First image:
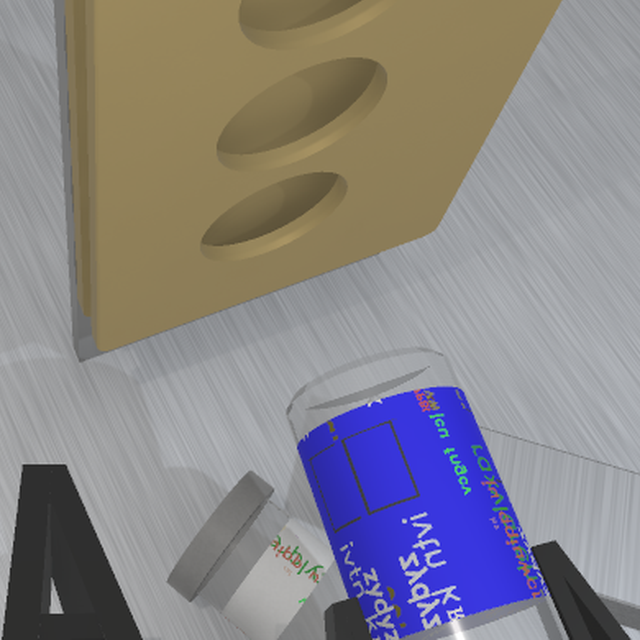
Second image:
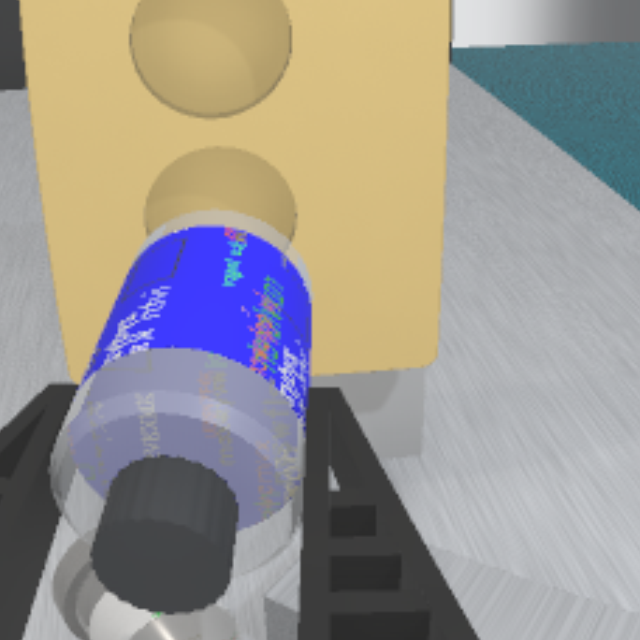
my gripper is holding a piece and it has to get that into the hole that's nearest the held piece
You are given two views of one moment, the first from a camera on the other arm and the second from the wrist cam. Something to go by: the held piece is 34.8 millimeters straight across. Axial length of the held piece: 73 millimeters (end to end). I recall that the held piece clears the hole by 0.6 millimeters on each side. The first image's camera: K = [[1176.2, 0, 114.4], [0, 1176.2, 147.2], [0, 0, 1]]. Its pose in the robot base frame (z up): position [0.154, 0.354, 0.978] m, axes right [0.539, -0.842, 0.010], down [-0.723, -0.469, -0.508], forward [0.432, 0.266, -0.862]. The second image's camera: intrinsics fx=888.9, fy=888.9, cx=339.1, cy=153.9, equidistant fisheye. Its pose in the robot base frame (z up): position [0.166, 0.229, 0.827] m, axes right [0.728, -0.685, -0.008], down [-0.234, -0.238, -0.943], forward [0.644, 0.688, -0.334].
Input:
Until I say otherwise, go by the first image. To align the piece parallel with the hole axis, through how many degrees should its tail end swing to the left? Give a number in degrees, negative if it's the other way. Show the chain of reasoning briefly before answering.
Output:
Leading end at (363, 379)
30 mm back along its center line: (419, 525)
If it were straight, that would be at (435, 519)
The difference has a component of 16.6 px to the left
At about 5.24 px/mm, that's 16.6 / 5.24 = 3.2 mm
Its tail end leans asin(3.2 / 30) = 6° that way, so its leading end points to the right
=> -6
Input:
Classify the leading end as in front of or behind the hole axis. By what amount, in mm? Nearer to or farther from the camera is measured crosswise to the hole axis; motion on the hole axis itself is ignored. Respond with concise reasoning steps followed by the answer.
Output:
The first image: leading end at (363, 379), hole at (274, 218)
The second image: leading end at (221, 289), hole at (220, 219)
Let g be the gap along the axis, d the offset away from the first image's camera, and s the offset to the right in the first image
s ≈ 1.4 mm
In the first image it looks 37.3 mm out along the axis: 0.93 g + 0.37 d = 37.3
In the second image it looks 13.4 mm out along the axis: 0.4 g + 0.85 d - 0.35 s = 13.4
Solving: g = 41.3 mm, d = -3.1 mm
=> in front, 3.1 mm
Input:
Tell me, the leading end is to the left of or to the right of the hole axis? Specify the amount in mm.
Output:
right, 1.4 mm
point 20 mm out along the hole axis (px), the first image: (313, 296)
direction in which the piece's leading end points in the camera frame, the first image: [-0.25, -0.84, 0.49]
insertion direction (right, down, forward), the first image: [-0.36, -0.81, 0.47]
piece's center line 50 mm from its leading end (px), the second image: (184, 454)
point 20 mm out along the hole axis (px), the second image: (220, 256)
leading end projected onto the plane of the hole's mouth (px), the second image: (221, 205)
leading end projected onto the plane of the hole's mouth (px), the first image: (277, 211)
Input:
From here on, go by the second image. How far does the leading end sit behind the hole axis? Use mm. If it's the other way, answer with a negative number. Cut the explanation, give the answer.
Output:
-3.4
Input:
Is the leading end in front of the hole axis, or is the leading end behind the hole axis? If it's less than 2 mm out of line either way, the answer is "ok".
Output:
in front
